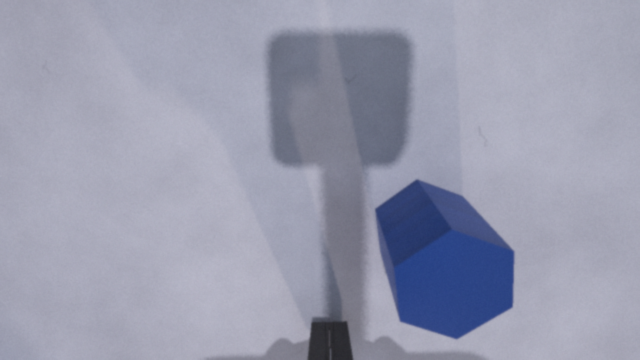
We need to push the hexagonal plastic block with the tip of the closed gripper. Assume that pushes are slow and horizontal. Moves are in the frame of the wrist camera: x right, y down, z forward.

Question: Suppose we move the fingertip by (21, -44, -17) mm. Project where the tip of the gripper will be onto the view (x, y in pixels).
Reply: (384, 243)

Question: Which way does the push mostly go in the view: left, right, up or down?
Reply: up

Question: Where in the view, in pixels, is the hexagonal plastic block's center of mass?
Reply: (434, 251)

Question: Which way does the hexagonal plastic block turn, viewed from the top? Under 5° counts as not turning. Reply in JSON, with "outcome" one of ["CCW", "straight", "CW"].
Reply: {"outcome": "CW"}

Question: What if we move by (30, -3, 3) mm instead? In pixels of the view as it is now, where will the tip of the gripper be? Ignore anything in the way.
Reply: (396, 325)

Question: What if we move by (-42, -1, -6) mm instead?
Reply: (230, 341)

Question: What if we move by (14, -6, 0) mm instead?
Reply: (362, 322)
